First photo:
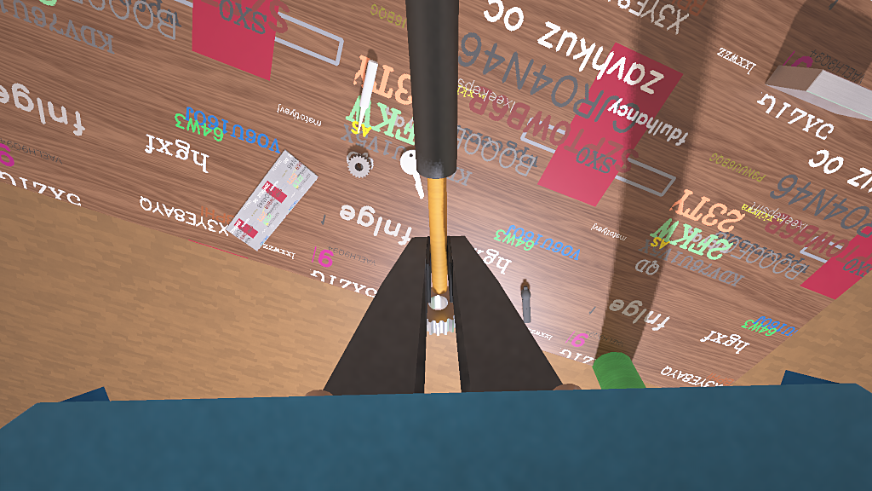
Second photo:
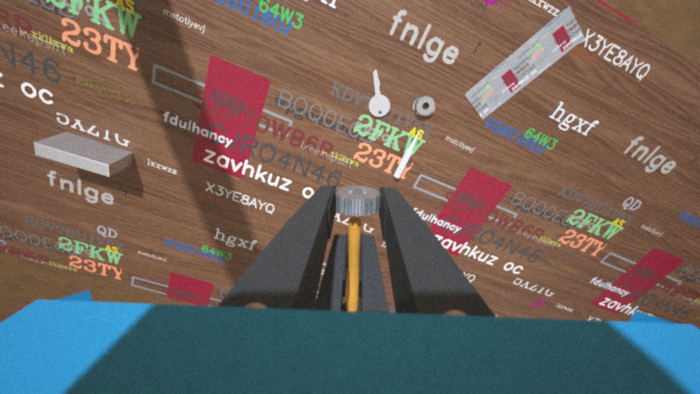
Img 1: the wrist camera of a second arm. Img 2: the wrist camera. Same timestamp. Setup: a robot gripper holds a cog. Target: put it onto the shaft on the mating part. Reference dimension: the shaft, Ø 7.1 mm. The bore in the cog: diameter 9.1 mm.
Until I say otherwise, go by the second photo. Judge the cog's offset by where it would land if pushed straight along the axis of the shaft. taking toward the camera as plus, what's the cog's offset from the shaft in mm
+1.5 mm

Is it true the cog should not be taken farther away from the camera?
No

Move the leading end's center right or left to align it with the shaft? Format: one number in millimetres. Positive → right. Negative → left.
-1.0

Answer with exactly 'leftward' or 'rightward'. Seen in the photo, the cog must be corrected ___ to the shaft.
leftward
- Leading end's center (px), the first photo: (438, 302)
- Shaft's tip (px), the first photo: (439, 288)
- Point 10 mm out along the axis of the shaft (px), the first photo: (440, 303)
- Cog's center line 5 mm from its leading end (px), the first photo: (438, 309)
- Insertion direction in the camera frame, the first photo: [-0.03, -0.78, -0.63]
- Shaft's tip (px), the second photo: (354, 219)
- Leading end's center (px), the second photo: (357, 207)
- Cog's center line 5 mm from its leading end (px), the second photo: (357, 199)
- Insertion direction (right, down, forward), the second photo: [-0.03, 0.94, 0.33]
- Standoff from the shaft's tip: 7.8 mm
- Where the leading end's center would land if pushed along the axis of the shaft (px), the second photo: (356, 220)
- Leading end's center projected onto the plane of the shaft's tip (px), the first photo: (437, 291)
